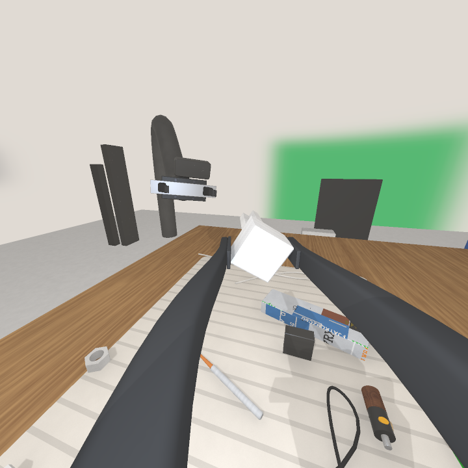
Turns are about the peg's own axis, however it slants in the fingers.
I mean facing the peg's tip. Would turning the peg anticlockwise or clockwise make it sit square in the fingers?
Clockwise

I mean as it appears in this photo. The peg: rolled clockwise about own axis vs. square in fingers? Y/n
Yes

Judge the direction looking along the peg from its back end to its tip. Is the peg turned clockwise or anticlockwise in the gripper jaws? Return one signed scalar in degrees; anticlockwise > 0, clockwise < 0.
-31
